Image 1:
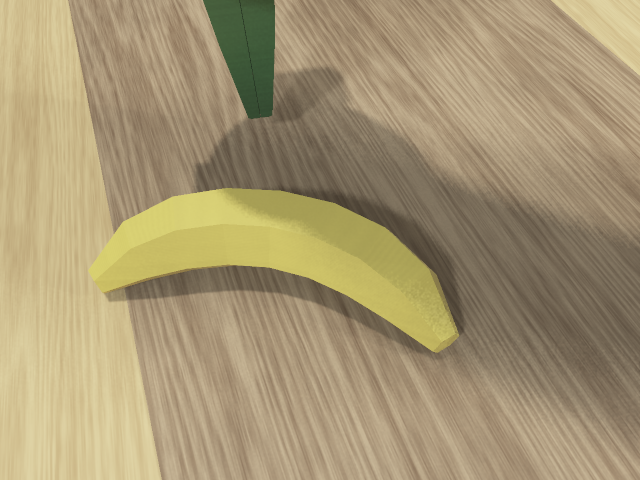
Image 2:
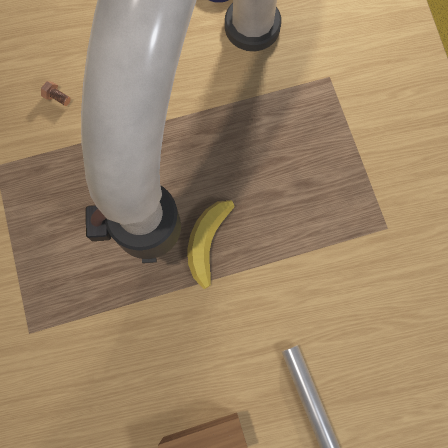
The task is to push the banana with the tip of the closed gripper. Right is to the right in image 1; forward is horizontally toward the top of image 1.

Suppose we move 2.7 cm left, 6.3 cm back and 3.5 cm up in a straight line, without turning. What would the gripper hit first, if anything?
Nothing
